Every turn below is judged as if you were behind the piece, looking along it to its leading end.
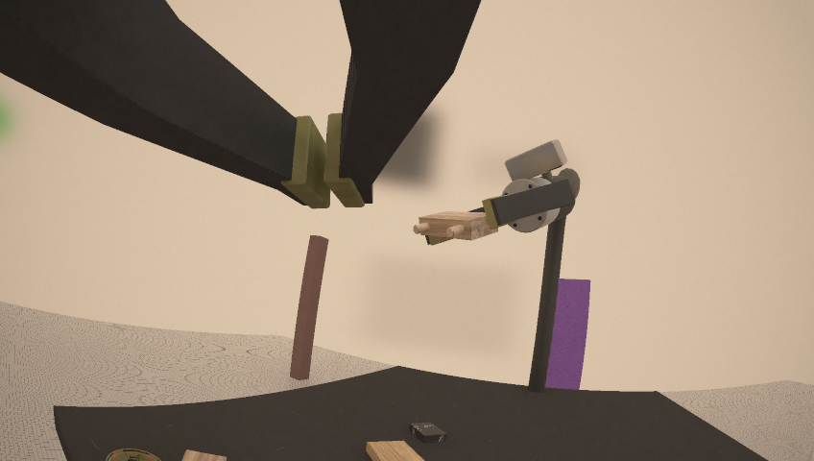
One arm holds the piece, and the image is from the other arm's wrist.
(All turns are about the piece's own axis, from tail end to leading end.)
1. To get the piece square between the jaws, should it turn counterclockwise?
No
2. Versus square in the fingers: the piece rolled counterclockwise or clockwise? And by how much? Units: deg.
15.7° counterclockwise
